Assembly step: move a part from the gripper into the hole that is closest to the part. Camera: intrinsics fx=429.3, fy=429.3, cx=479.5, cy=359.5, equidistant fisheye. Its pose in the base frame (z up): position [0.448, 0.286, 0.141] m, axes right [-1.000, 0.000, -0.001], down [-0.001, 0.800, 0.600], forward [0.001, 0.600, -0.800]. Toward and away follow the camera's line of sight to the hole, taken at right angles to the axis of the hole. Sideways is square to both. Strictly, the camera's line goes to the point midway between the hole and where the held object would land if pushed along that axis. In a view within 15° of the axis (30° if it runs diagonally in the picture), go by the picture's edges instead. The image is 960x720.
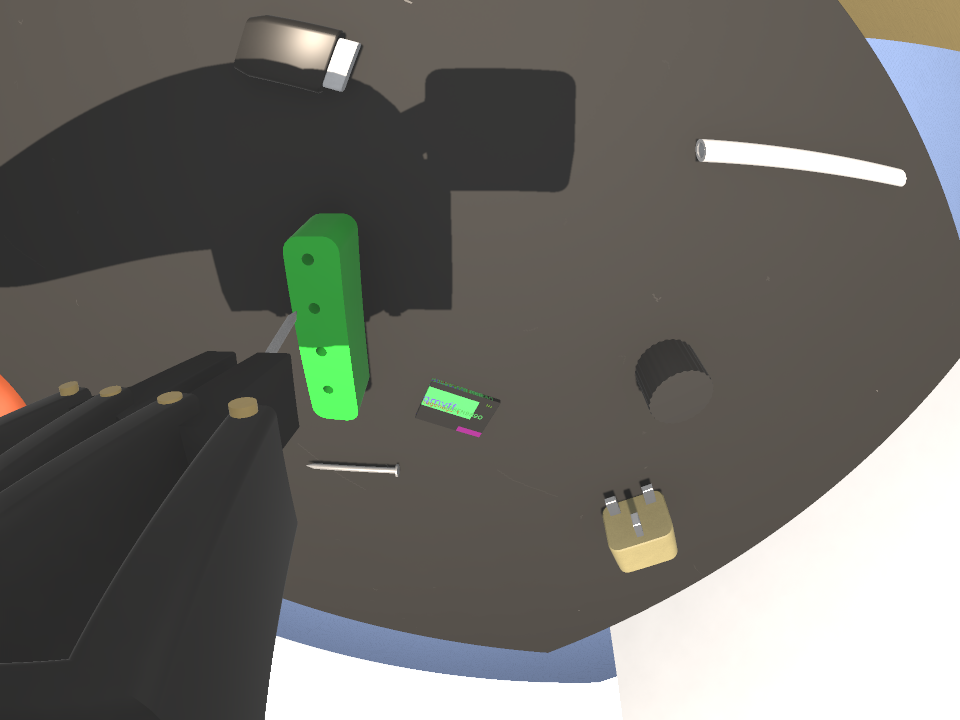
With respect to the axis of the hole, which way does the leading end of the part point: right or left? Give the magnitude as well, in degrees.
left, 1°
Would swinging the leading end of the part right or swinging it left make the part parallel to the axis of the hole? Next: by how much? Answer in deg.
right, 1°
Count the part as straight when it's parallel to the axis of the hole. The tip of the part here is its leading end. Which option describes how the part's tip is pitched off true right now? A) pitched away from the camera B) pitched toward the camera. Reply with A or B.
A
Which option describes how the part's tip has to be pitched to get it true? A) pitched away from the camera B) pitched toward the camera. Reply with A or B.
B
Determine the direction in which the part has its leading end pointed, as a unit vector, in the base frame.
[0.03, 0.02, -1.00]
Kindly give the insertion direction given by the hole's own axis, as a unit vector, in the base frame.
[0.00, 0.00, -1.00]
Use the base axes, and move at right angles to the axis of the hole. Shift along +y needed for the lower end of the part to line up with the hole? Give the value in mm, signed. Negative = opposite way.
2.1
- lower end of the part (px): (296,311)
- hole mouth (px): (314,308)
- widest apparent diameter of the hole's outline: 12 px
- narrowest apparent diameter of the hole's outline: 10 px
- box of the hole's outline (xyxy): [308, 303, 320, 313]
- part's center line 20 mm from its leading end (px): (274,346)
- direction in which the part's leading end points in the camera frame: [-0.03, -0.58, 0.81]
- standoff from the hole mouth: 5.3 mm
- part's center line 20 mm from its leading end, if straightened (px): (273,347)
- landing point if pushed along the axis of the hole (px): (301,303)
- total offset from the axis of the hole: 4.7 mm
